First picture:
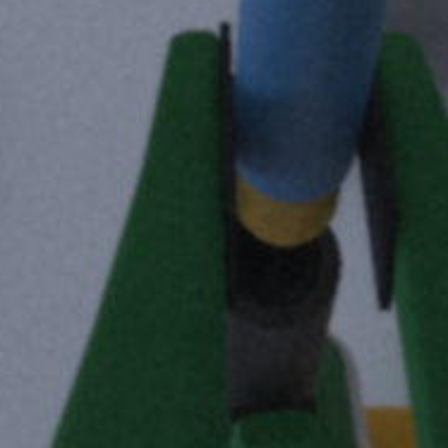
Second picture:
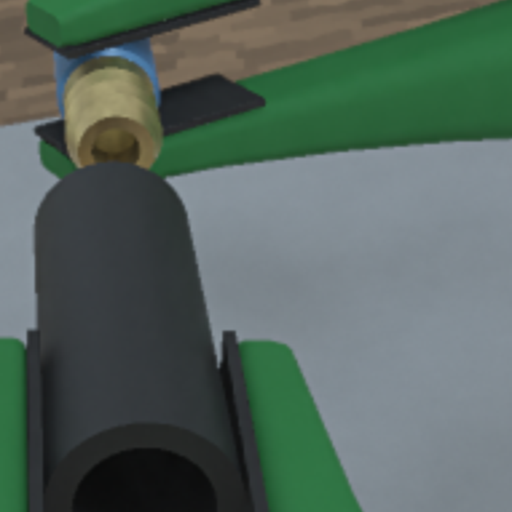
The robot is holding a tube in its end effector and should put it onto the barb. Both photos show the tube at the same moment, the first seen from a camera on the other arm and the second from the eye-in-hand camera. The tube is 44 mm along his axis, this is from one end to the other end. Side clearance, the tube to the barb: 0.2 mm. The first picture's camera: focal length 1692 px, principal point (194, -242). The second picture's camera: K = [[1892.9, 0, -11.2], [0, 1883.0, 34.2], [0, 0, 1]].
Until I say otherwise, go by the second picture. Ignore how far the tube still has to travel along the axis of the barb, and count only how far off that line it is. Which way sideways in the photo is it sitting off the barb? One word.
left

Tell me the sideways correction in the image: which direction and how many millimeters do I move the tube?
Right, 1.5 mm
